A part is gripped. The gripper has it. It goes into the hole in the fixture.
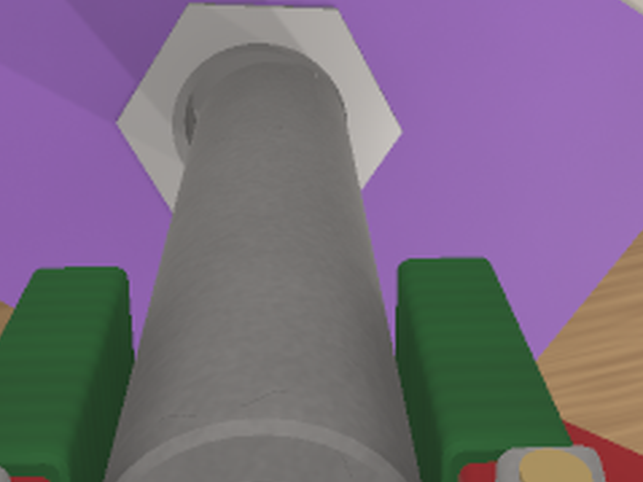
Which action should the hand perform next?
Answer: Move the part 2.1 mm left and 0.7 mm toward the camera. Then guide it straight in.
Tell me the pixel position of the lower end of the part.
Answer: (271,134)
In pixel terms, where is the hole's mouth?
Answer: (259,127)
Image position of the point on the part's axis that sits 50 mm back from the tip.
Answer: (268,281)
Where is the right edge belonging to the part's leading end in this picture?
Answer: (347,139)
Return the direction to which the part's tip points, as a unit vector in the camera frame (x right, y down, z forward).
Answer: [-0.03, -0.29, 0.96]
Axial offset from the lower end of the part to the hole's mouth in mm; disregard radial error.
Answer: 1.4 mm
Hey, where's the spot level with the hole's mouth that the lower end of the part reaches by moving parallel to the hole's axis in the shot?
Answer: (271,131)
